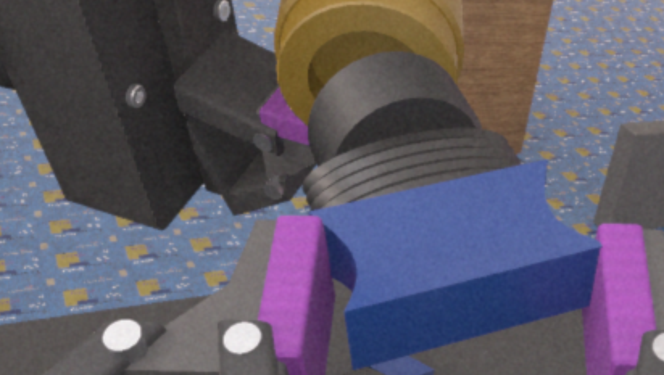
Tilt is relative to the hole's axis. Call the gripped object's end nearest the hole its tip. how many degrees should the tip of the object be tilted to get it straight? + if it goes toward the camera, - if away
+8°
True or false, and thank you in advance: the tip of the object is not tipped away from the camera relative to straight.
False
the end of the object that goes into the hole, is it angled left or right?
left
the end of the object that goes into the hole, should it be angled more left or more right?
right
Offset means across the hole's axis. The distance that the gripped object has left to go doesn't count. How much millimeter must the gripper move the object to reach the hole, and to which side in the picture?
1.8 mm to the left
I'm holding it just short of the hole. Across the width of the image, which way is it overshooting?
To the right.
